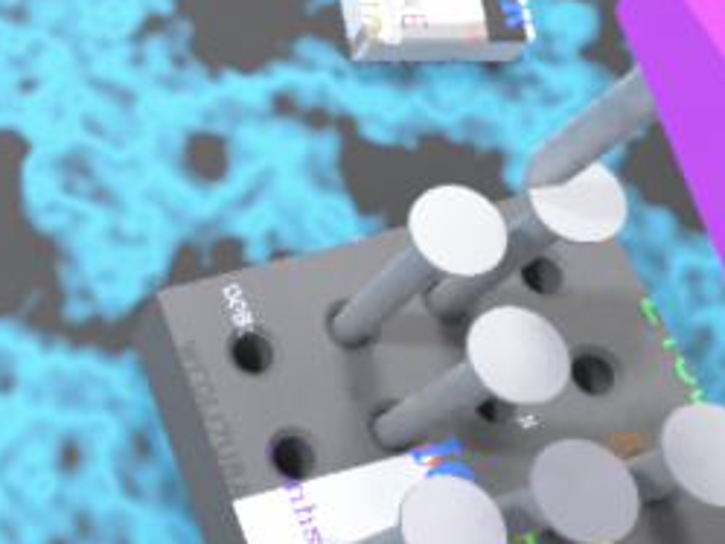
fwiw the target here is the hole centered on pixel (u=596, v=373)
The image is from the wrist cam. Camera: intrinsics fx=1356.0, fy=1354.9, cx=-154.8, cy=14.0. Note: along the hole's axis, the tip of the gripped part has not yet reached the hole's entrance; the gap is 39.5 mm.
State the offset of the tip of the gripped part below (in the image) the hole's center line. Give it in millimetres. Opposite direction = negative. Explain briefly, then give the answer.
Tip at x=522, y=187, hole at x=596, y=373
Gap along the axis ≈ 39.5 mm
Pushed straight in, it lands at x=397, y=297
Its miss has a component of 80.1 px up in the image
Scale that way ≈ 8.31 px/mm
Offset = 80.1 / 8.31 = 9.6 mm
So: -9.6
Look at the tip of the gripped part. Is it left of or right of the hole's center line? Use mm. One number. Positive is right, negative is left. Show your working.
Tip at x=522, y=187, hole at x=596, y=373
Gap along the axis ≈ 39.5 mm
Pushed straight in, it lands at x=397, y=297
Its miss has a component of 181.1 px left
Scale that way ≈ 8.3 px/mm
Offset = 181.1 / 8.3 = 21.8 mm
So: -21.8
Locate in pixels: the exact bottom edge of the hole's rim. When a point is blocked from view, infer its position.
x=601, y=394
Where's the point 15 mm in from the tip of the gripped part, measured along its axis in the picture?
x=596, y=131
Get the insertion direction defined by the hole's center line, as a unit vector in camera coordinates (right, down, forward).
[0.05, 0.46, 0.89]
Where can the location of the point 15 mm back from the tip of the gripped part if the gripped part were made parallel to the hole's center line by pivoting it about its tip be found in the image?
x=588, y=129
